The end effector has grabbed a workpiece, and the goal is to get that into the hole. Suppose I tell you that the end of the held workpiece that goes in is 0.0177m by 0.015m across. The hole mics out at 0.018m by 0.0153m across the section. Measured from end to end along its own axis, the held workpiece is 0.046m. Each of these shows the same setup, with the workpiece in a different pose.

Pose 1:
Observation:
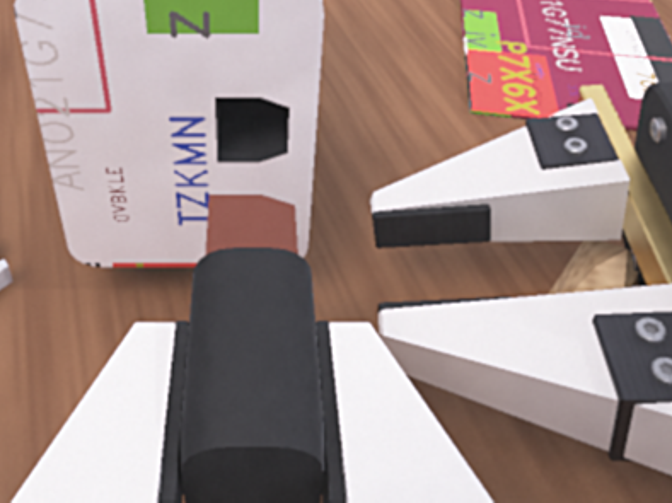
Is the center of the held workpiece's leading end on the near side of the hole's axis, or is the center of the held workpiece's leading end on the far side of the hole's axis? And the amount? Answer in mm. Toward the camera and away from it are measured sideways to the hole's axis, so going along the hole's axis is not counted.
0.0 mm
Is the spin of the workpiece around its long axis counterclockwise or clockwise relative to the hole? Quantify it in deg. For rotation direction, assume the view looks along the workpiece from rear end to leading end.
0°
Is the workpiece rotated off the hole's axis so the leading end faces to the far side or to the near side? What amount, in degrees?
0°
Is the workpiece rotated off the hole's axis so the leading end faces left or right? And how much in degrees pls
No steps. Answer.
0°
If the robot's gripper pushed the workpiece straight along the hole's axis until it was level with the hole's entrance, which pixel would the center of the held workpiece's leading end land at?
(252, 130)
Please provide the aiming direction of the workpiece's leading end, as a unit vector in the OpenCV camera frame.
[0.00, -0.61, 0.79]

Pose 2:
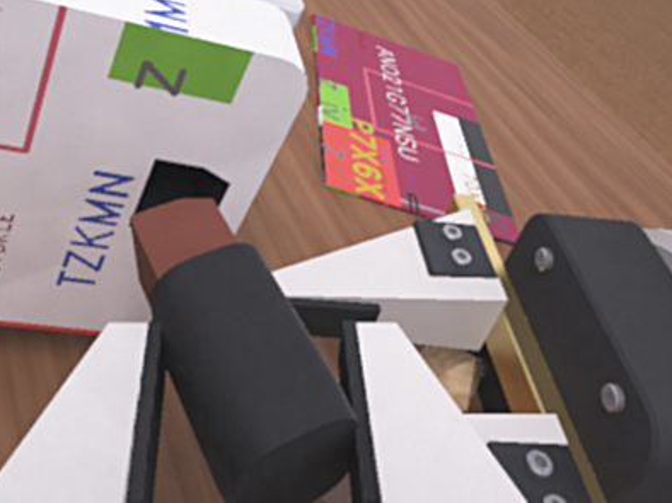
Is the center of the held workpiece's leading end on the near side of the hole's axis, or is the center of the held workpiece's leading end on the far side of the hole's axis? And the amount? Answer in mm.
0.4 mm to the near side
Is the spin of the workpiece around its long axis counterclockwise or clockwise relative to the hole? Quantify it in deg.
21° counterclockwise
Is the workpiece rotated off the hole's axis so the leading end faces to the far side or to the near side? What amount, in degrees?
1° to the near side
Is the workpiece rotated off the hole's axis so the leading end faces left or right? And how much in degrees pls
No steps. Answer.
18° left
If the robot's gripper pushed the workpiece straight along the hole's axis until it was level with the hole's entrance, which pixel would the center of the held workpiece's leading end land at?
(172, 199)
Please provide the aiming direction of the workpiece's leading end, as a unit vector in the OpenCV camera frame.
[-0.43, -0.58, 0.69]
